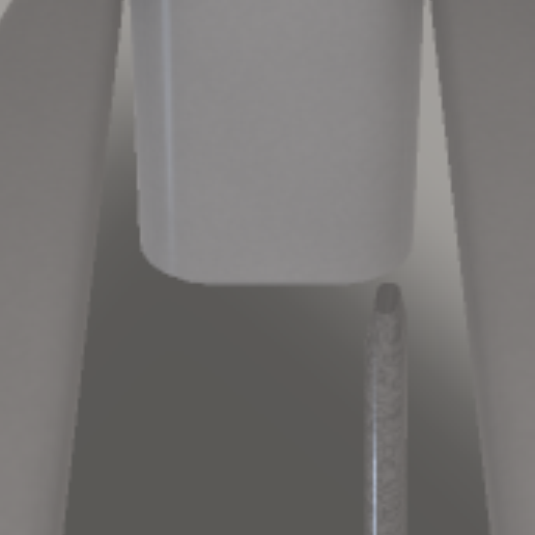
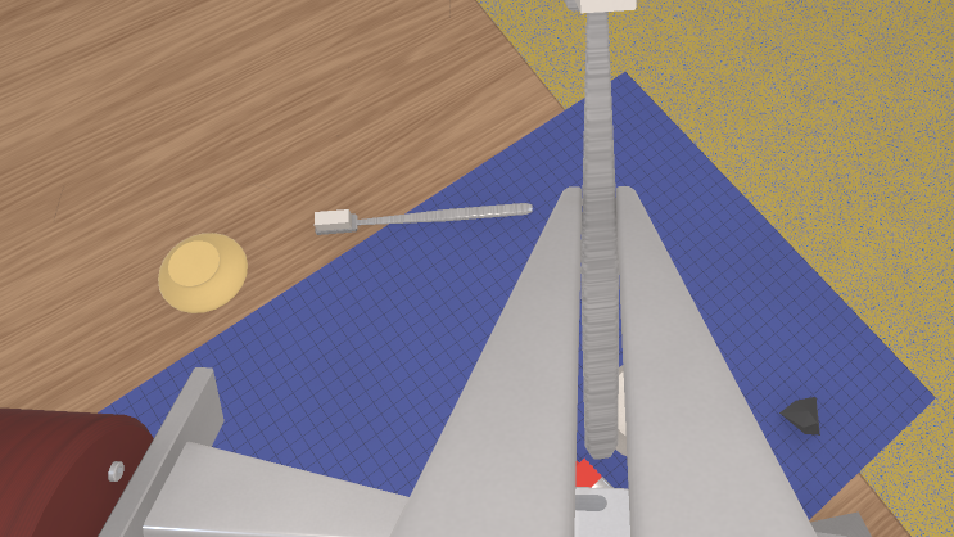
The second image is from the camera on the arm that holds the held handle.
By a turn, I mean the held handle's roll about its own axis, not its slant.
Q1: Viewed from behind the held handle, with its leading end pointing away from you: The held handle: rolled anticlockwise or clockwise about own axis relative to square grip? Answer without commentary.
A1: anticlockwise

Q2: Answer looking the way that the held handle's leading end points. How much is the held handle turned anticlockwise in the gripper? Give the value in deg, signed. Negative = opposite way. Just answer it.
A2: 9.5

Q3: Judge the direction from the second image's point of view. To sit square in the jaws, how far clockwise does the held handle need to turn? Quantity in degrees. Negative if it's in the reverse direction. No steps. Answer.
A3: 9.5

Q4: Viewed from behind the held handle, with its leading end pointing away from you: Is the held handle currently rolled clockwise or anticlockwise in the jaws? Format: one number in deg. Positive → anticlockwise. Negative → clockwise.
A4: 9.5
